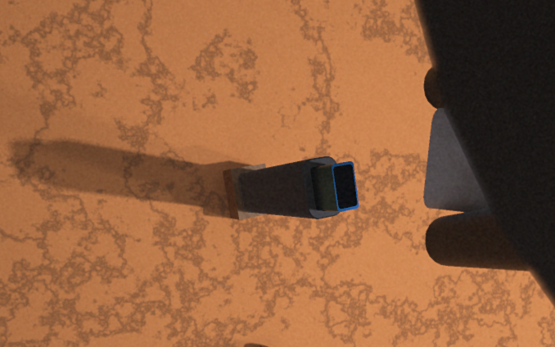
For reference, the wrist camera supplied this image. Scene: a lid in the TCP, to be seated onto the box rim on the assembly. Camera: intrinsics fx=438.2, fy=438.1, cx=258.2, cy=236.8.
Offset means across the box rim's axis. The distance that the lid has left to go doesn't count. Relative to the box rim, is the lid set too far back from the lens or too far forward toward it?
Too far forward toward the lens, 10 mm.
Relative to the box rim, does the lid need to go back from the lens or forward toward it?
Back from the lens, 10 mm.
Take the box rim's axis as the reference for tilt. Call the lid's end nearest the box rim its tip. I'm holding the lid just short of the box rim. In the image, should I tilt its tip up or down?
Down
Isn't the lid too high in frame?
Yes
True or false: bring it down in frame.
True
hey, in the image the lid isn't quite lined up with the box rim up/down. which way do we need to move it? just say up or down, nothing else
down
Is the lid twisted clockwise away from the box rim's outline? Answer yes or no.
Yes
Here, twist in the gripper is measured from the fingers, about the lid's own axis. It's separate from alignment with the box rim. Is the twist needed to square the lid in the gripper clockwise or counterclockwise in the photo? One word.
clockwise
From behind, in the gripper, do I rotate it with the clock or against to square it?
with
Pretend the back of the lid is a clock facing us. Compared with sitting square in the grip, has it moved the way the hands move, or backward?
It has moved backward, 7.7°.
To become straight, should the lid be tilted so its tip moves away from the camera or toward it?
It should be tilted so its tip moves away from the camera.
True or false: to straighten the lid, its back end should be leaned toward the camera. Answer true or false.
true
